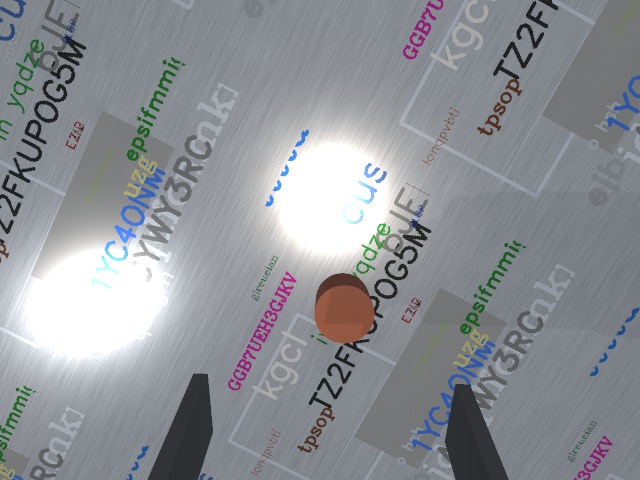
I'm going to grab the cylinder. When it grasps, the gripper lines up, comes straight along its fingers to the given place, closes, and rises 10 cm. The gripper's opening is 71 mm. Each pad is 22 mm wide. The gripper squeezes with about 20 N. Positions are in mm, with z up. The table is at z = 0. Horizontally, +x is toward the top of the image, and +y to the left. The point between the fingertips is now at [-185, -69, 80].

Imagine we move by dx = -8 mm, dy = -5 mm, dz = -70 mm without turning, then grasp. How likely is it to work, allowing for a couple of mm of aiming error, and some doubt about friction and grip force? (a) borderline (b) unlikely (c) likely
a

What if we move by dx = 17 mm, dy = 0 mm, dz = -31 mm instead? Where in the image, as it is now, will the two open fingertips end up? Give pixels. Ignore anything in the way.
[232, 314] and [428, 322]

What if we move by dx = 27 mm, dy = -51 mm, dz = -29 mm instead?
[373, 290] and [576, 298]

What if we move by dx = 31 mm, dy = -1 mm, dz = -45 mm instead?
[241, 269] and [424, 275]

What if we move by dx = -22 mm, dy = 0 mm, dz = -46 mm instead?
[242, 395] and [416, 402]
